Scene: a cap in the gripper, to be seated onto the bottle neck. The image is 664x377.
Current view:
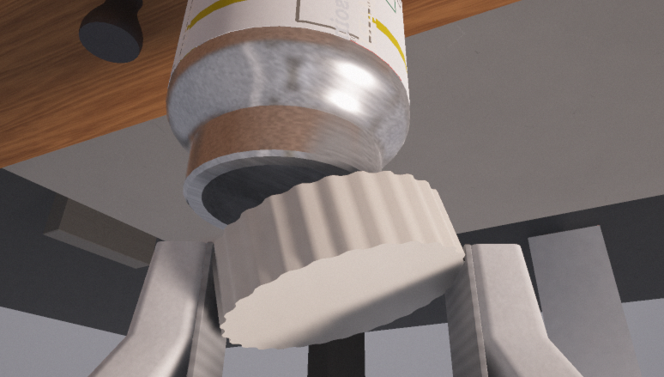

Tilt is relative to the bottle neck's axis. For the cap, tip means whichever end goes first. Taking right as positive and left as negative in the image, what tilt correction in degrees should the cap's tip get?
15°
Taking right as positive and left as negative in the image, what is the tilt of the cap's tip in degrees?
-15°
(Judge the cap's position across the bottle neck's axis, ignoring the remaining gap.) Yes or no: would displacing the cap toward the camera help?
No
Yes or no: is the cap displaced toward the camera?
Yes
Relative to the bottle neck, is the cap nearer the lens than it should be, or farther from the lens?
Nearer
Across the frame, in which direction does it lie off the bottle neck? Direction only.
right
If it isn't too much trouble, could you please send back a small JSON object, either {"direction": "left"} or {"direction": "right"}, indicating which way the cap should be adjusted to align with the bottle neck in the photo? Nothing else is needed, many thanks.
{"direction": "left"}
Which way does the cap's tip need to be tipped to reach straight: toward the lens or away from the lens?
Toward the lens, by 5°.
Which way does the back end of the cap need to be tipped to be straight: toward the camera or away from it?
The back end needs to be tipped away from the camera.
